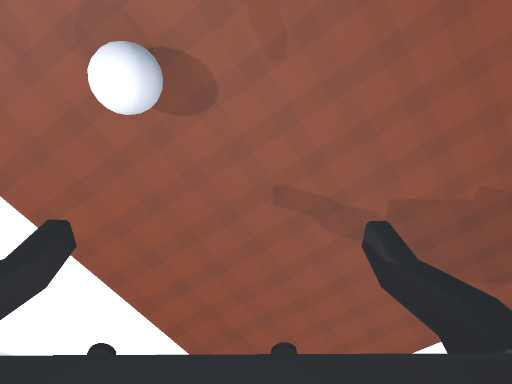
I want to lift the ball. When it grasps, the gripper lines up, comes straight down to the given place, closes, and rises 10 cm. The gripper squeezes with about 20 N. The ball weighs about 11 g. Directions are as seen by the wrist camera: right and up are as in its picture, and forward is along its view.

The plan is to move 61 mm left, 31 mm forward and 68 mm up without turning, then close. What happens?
It's held firmly, and lifts cleanly.
